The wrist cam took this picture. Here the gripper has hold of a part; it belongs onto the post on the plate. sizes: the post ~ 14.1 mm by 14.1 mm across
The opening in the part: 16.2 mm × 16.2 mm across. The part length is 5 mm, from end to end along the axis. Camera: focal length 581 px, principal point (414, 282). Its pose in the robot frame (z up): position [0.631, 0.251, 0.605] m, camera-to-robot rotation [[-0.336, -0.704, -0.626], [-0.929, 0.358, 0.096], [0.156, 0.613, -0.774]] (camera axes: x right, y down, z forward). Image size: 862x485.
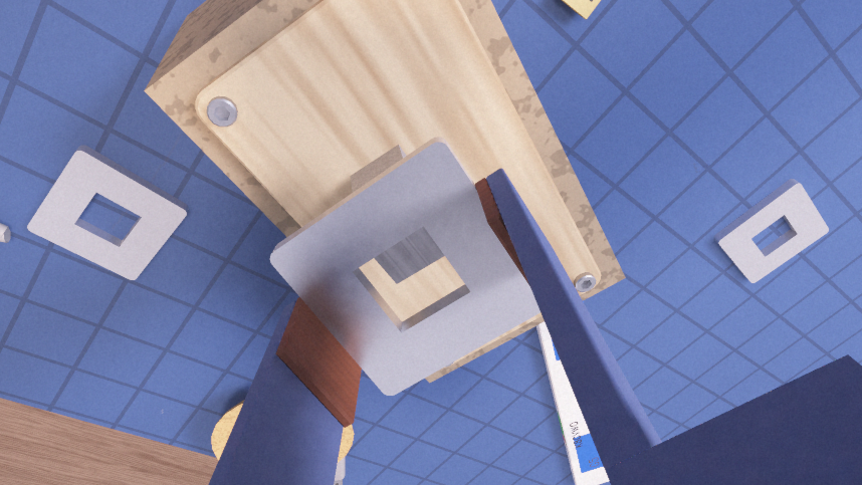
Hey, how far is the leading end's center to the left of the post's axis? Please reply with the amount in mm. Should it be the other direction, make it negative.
0.2

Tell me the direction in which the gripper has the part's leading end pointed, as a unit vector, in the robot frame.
[-0.26, -0.07, -0.96]

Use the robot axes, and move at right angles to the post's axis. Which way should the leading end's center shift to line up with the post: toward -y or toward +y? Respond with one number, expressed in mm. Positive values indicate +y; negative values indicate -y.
-0.2

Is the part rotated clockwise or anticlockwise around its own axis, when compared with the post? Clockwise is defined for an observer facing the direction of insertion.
anticlockwise

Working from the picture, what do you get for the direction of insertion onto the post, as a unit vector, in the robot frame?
[0.00, 0.00, -1.00]

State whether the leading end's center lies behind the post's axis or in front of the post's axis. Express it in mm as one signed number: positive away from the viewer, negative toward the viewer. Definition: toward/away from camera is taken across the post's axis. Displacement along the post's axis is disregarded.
-0.2

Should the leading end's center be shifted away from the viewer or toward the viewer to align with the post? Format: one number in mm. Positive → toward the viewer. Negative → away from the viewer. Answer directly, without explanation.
-0.2

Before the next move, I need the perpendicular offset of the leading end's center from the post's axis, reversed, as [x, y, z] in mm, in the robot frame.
[-0.2, -0.2, 0.0]

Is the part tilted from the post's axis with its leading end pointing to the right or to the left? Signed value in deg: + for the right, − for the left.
6

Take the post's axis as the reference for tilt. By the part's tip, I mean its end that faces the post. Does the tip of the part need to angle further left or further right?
Further left

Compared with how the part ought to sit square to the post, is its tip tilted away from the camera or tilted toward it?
Away from the camera

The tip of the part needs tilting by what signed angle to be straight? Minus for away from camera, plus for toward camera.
+14°

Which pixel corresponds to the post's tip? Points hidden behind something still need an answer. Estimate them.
(406, 247)

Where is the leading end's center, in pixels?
(412, 272)

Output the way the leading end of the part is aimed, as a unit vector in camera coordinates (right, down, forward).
[0.00, -0.43, 0.90]

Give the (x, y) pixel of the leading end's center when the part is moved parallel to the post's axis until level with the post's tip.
(405, 246)
